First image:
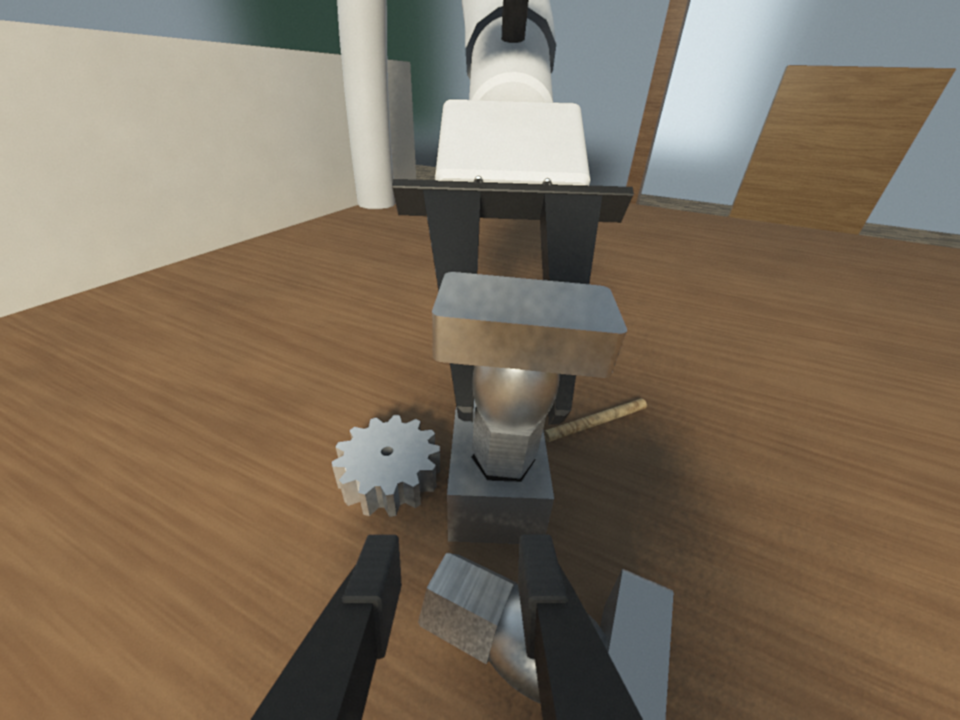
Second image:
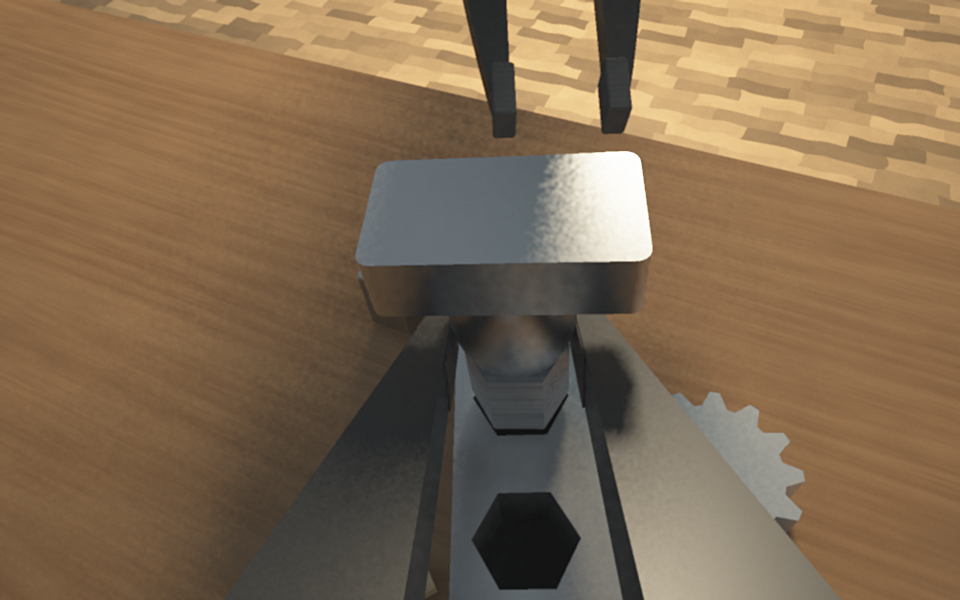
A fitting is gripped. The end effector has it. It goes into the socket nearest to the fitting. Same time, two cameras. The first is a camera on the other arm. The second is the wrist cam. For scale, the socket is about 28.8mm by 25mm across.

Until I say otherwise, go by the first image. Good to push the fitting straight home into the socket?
Not yet. Turn the fitting 3.1° anticlockwise, as seen from its top. Then slide it straight in.
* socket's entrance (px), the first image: [503, 458]
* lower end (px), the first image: [503, 454]
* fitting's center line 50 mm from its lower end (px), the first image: [518, 364]
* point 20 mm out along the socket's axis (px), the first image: [506, 425]
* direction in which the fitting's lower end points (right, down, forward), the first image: [-0.06, 0.79, 0.61]
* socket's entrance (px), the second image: [520, 396]
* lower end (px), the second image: [520, 392]
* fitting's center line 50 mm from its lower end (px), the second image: [510, 286]
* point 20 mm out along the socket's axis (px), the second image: [519, 362]
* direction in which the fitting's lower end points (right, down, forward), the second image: [0.10, 0.62, 0.78]
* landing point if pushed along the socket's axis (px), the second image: [520, 396]
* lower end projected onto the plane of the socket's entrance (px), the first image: [503, 458]
